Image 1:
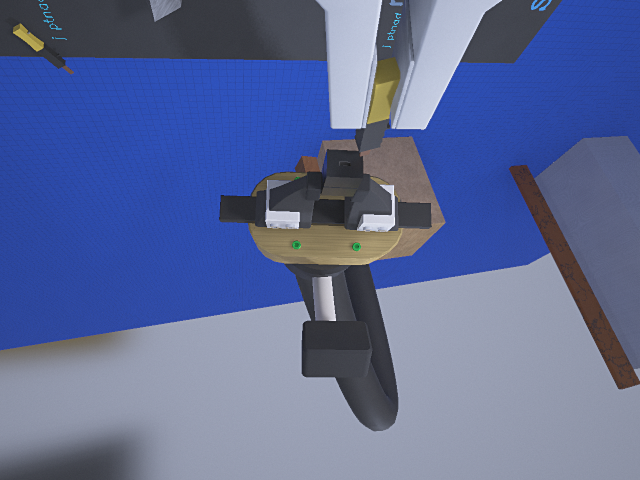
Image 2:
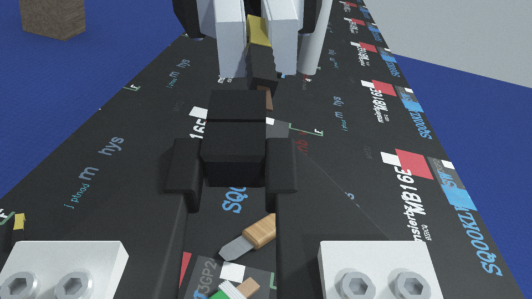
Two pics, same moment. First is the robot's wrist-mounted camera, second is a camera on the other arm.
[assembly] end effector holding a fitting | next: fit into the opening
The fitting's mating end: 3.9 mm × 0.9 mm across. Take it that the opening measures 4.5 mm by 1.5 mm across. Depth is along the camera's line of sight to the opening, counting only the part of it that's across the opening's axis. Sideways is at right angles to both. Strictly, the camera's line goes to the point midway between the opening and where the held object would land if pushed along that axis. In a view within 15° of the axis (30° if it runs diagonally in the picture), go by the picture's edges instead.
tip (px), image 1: (364, 154)
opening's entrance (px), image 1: (345, 163)
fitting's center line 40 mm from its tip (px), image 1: (380, 91)
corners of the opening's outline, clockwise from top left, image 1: (339, 161), (350, 162), (350, 165), (339, 165)
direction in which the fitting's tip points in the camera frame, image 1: [0.00, 0.19, 0.98]
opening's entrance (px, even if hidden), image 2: (239, 106)
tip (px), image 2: (265, 109)
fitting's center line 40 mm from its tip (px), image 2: (256, 36)
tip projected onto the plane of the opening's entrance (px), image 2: (265, 115)
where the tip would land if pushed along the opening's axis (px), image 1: (362, 157)
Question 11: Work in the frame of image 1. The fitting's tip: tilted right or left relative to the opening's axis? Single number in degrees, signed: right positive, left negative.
5
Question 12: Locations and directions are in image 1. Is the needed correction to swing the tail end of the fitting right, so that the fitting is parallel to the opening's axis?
yes
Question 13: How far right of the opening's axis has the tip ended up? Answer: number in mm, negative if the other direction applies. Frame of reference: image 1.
5
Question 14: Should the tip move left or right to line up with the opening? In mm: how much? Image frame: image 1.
left, 5 mm
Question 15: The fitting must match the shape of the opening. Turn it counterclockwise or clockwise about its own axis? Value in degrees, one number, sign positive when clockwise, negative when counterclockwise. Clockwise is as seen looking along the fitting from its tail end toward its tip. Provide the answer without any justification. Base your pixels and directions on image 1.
16
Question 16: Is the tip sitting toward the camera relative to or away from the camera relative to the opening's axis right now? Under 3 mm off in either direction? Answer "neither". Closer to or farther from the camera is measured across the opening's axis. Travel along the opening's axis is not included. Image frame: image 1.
away
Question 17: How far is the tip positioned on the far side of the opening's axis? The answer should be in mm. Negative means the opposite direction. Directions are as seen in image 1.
6
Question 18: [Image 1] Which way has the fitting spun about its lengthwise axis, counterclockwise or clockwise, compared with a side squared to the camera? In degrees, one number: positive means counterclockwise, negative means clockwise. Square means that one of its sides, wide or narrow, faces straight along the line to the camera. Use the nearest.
30
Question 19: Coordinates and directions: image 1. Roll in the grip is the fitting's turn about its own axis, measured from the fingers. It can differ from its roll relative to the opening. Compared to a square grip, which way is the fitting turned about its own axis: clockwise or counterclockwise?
counterclockwise
